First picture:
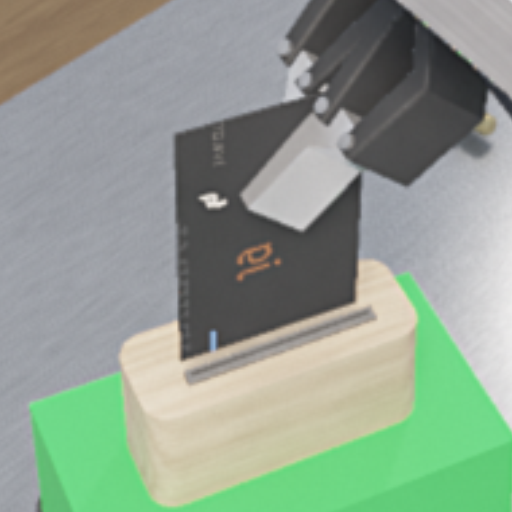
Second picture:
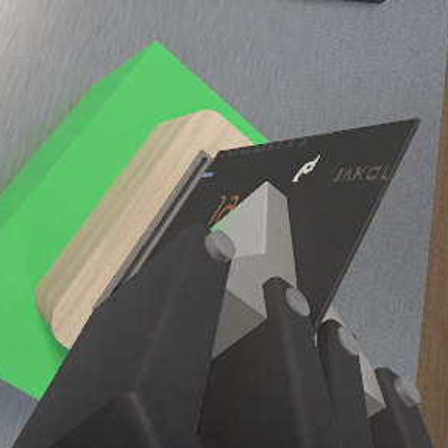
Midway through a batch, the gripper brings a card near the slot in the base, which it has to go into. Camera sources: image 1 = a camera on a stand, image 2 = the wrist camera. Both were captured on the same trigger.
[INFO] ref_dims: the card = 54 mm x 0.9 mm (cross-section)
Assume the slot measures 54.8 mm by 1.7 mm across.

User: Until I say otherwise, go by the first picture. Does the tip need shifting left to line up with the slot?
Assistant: No

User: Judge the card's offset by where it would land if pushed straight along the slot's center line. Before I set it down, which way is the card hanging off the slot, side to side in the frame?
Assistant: Left

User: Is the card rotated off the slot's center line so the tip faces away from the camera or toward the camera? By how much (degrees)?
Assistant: Away, 2 degrees

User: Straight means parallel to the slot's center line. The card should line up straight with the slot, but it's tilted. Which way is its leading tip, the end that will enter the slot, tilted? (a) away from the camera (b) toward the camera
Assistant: a

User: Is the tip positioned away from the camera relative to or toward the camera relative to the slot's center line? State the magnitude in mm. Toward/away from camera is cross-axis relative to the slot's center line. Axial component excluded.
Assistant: Toward, 0.3 mm

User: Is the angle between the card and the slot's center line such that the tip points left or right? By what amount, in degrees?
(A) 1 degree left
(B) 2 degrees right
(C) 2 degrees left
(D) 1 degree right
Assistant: C

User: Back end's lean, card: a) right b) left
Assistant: a
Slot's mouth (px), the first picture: [281, 342]
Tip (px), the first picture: [269, 331]
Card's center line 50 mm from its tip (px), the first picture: [271, 205]
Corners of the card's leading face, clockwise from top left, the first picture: [183, 359], [351, 302], [352, 304], [185, 361]
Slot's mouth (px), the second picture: [158, 228]
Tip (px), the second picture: [172, 222]
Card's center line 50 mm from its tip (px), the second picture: [248, 234]
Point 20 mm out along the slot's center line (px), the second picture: [183, 233]
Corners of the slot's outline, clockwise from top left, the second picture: [202, 157], [206, 160], [107, 309], [102, 306]
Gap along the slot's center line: 5.0 mm
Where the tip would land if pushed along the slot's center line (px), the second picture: [166, 221]
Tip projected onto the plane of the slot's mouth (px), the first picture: [270, 343]

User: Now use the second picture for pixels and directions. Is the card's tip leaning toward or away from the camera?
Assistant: It's leaning away from the camera.

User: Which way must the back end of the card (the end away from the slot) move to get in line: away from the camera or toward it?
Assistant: Away from the camera
